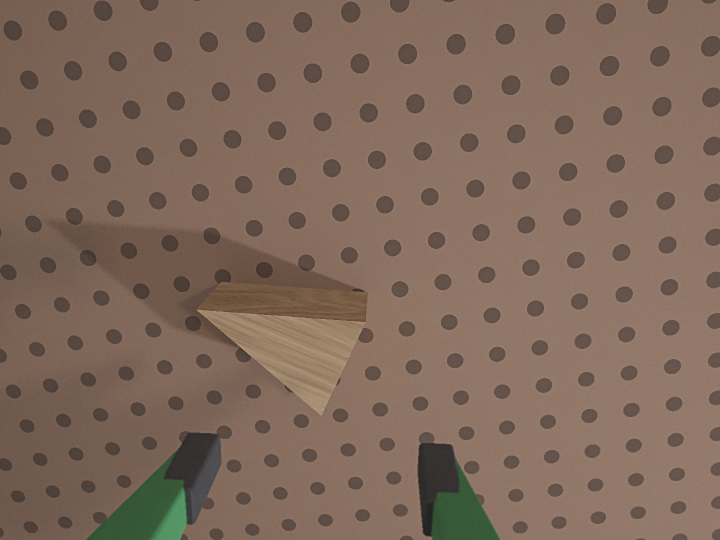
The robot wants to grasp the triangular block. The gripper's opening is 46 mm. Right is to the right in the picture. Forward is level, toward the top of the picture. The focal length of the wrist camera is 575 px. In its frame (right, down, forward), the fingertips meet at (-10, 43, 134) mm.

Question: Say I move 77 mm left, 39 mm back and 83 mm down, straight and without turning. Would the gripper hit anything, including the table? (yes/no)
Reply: no
